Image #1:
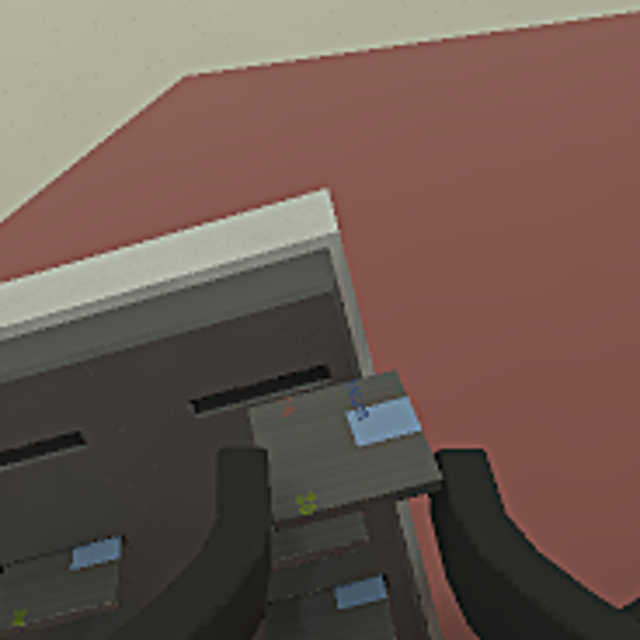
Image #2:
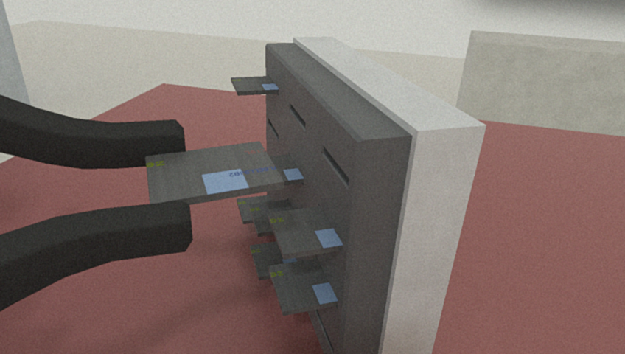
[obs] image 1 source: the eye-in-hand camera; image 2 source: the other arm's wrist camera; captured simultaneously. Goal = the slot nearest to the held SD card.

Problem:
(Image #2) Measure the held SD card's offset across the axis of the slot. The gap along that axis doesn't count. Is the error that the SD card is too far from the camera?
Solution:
No

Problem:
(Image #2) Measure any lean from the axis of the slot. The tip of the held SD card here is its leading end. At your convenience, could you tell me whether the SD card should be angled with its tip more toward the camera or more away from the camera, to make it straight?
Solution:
Toward

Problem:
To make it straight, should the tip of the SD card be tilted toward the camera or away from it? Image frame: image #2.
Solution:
The tip should be tilted 2.6° toward the camera.

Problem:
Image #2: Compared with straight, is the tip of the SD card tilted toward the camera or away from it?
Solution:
The tip is tilted 2.6° away from the camera.

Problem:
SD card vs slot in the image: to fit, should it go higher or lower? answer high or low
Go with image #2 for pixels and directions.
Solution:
low

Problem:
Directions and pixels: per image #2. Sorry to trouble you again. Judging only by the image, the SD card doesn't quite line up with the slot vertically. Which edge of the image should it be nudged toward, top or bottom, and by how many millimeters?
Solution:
Bottom, 2 mm

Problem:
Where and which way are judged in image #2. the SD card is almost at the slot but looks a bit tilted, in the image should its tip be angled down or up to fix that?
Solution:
its tip should be angled down.
